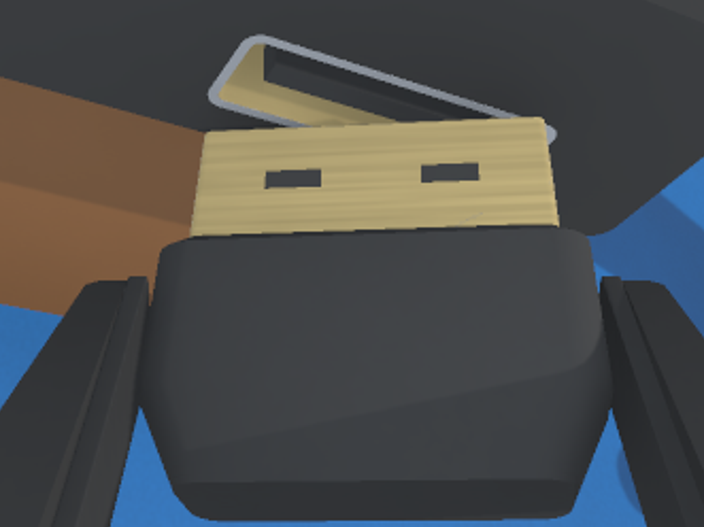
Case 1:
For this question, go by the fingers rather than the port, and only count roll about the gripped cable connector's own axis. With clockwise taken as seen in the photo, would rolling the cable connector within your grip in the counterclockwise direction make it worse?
Yes
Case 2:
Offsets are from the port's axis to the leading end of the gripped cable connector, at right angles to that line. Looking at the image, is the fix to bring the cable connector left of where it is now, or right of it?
The fix is to bring it right.
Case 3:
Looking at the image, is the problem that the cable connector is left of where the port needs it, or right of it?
It's left of it.
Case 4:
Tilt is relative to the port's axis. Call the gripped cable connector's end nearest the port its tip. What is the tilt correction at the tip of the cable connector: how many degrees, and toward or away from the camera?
4° away from the camera
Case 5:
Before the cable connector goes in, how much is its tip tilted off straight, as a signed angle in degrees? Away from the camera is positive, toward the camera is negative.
-4°
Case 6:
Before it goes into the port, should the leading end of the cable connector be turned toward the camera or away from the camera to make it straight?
away
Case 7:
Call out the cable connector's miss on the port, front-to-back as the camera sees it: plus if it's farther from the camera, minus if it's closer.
+1.4 mm
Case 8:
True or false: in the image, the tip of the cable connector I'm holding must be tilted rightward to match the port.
False
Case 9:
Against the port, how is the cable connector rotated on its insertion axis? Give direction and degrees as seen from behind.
Anticlockwise 35°
